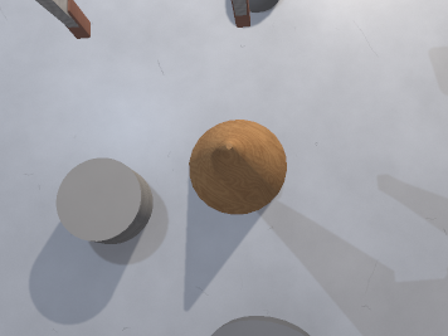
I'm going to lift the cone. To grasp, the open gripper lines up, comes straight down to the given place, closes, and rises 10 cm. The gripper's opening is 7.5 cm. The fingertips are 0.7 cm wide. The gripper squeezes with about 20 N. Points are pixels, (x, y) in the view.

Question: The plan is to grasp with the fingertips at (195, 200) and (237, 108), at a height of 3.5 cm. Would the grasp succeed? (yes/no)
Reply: no
